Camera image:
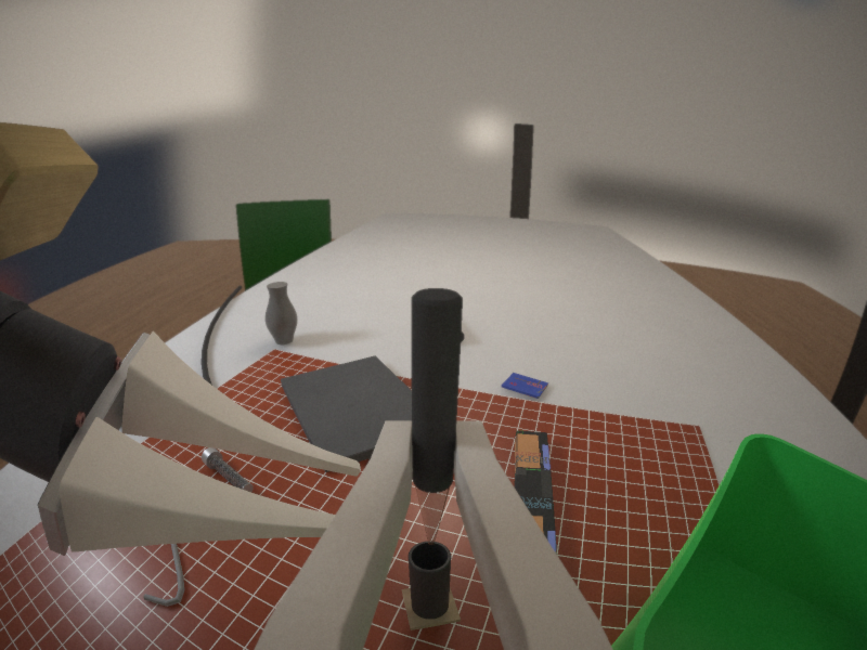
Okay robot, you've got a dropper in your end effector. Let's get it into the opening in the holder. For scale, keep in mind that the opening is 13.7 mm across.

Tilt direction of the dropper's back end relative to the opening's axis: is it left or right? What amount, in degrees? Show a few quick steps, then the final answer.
Tip at (431, 542)
50 mm back along its center line: (433, 439)
If it were straight, that would be at (430, 435)
The difference has a component of 3.0 px right
At about 3.35 px/mm, that's 3.0 / 3.35 = 0.9 mm
Its back end leans asin(0.9 / 50) = 1° that way, so its tip points left
=> right, 1°
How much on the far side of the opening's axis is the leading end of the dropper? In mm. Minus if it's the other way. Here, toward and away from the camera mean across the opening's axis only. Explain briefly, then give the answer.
Tip at (431, 542), opening at (429, 555)
Gap along the axis ≈ 4.9 mm
Pushed straight in, it lands at (431, 550)
Its miss has a component of 5.2 px away from the camera
Scale that way ≈ 1.98 px/mm
Offset = 5.2 / 1.98 = 2.6 mm
=> 2.6
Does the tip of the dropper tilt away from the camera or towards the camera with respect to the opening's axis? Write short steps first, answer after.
If it were straight, the dropper would be seen about 40° from end-on
It's seen about 38° from end-on
Its back end leans 40 - 38 = 2° towards the camera, so its tip points away from the camera
=> away
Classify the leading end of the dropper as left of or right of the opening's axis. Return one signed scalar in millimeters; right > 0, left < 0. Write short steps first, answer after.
Tip at (431, 542), opening at (429, 555)
Gap along the axis ≈ 4.9 mm
Pushed straight in, it lands at (431, 550)
Its miss has a component of 1.7 px right
Scale that way ≈ 2.67 px/mm
Offset = 1.7 / 2.67 = 0.6 mm
=> 0.6
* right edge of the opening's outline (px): (447, 555)
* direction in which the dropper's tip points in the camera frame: [-0.02, 0.93, 0.36]
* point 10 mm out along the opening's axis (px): (429, 539)
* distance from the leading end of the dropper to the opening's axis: 2.7 mm
